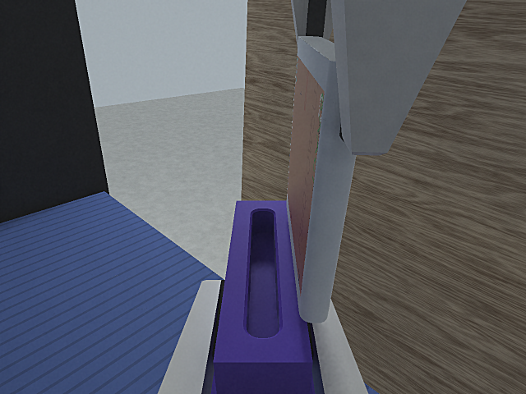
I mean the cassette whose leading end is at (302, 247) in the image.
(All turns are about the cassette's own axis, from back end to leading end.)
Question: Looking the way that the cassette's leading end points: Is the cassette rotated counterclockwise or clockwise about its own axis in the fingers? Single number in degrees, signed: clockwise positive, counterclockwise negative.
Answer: 0
